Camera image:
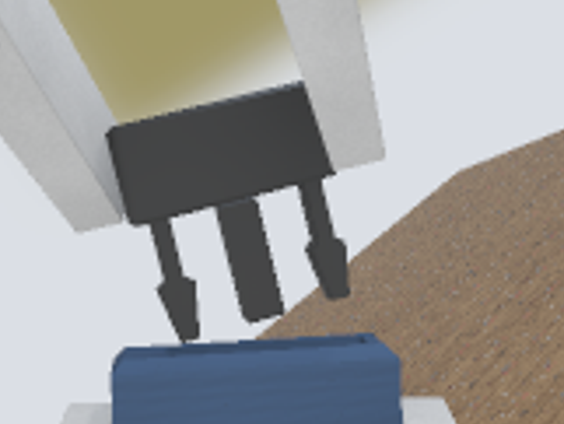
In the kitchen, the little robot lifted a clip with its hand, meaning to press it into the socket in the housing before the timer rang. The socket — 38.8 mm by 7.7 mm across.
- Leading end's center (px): (264, 316)
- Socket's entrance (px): (266, 345)
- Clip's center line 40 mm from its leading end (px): (213, 117)
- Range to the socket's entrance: 18.3 cm
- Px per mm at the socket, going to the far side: 1.1
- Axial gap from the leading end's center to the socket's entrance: 5.6 mm
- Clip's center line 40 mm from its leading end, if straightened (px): (255, 111)
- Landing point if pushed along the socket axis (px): (265, 345)
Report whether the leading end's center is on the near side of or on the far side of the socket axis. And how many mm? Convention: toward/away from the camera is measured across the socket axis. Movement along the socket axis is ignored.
Hard to tell from this view: somewhere between 12.0 mm to the near side and 2.0 mm to the far side. I'd look again from closer, or from another side.
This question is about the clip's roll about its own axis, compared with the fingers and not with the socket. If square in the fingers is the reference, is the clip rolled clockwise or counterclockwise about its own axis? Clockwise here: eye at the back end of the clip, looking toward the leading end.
Counterclockwise
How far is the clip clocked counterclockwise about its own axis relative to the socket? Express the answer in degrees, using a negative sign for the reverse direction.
4
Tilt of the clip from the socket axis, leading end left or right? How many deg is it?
Right, 12°
